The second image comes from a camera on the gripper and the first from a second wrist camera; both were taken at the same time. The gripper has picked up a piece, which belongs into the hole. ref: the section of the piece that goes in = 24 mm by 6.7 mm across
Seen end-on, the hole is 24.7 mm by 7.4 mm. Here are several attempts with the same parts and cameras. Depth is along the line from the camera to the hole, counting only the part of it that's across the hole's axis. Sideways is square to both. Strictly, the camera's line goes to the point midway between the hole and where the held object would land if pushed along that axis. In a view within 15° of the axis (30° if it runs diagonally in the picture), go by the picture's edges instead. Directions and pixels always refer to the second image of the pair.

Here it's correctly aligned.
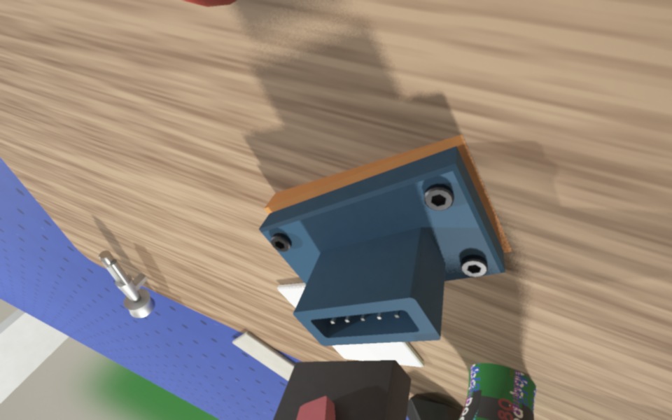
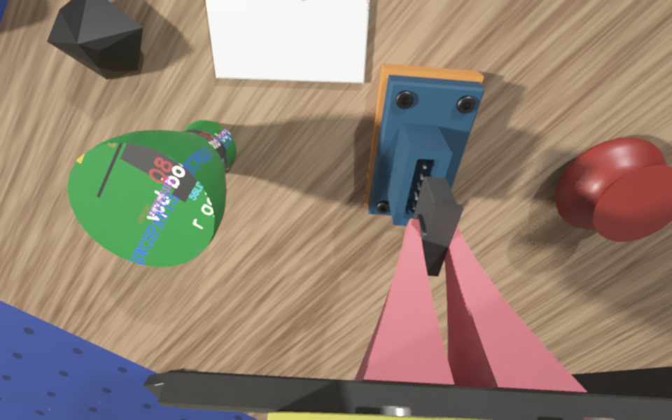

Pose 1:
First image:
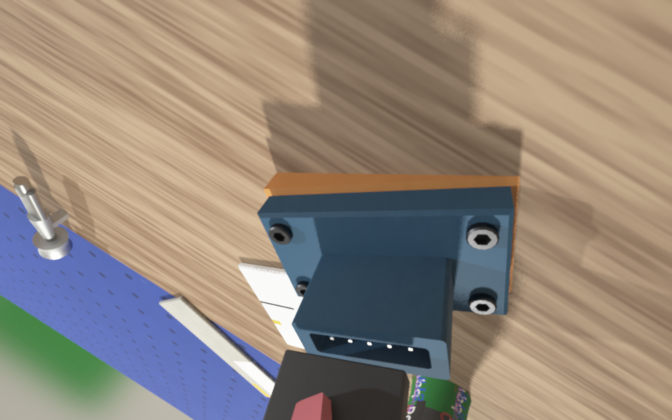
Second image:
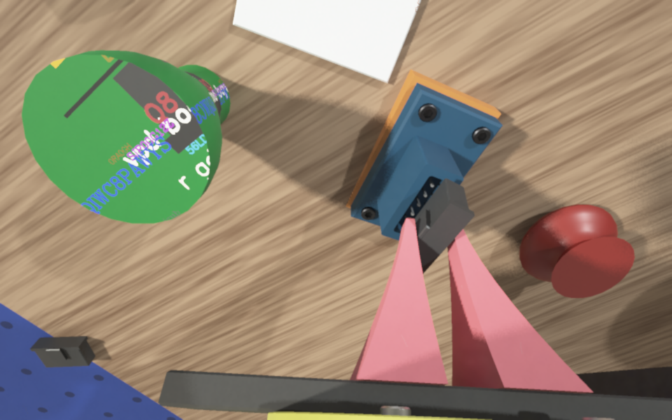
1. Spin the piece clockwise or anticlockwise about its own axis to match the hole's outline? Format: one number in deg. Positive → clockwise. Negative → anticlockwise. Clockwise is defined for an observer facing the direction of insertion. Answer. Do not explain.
-2

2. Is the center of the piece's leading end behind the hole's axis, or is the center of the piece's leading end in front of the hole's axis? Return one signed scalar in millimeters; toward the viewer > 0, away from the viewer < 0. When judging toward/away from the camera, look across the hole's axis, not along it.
+0.9

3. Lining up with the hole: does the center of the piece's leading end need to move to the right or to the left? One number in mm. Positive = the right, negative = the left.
-3.5

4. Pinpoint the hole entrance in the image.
(419, 208)

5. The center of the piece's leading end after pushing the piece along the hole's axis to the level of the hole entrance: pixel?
(429, 203)

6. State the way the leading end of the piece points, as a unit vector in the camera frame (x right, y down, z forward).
[0.20, -0.53, 0.83]
